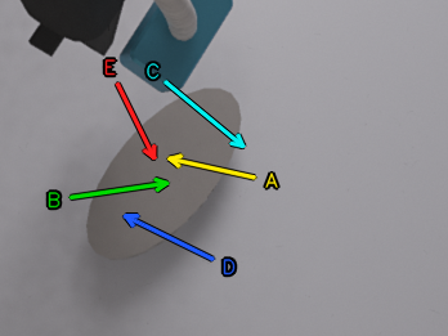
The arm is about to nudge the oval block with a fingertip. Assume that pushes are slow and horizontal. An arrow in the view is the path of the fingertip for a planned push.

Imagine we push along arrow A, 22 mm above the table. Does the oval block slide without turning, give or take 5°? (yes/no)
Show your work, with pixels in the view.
The push goes from [254, 177] to [169, 158].
In the view, it goes mostly left.
The center of mass is at [165, 174].
The push's line passes above the center of mass.
Pushing left, above the center of mass, turns it counterclockwise.
Answer: no
